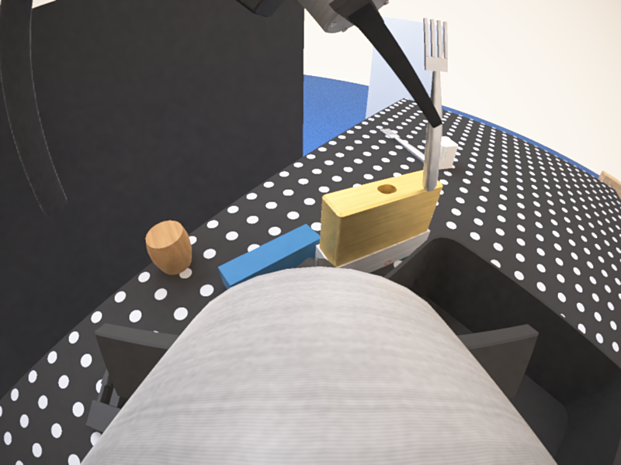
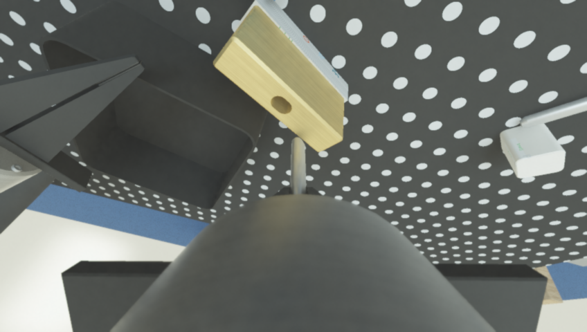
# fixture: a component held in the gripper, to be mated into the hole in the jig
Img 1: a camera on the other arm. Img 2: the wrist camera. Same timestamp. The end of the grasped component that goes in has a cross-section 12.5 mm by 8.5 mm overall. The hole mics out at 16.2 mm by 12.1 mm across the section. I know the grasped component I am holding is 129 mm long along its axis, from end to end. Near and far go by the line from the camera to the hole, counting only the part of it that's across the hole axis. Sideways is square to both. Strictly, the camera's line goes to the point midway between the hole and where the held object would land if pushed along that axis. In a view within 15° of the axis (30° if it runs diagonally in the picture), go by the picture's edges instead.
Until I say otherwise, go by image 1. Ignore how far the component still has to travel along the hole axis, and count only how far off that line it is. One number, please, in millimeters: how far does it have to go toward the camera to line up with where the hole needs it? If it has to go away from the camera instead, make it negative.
+14.7 mm

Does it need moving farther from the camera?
No.

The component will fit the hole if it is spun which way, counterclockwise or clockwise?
counterclockwise

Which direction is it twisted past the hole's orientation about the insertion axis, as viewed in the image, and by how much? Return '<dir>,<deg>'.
clockwise,17

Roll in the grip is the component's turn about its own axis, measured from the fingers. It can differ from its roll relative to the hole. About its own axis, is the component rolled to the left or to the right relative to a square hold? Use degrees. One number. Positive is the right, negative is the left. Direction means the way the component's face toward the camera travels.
28

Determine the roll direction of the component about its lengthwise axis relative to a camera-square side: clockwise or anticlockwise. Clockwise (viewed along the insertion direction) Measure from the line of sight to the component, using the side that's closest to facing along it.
Anticlockwise

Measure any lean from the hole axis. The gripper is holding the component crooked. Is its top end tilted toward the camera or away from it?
away

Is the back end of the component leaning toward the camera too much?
No
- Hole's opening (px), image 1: (387, 188)
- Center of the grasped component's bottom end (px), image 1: (428, 189)
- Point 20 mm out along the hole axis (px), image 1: (391, 166)
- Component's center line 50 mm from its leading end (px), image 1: (434, 127)
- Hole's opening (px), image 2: (281, 105)
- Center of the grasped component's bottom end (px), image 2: (298, 140)
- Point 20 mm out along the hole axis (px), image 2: (275, 124)
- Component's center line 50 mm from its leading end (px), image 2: (298, 188)
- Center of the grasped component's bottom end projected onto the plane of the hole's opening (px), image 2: (298, 140)
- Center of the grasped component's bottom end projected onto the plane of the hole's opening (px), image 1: (428, 190)
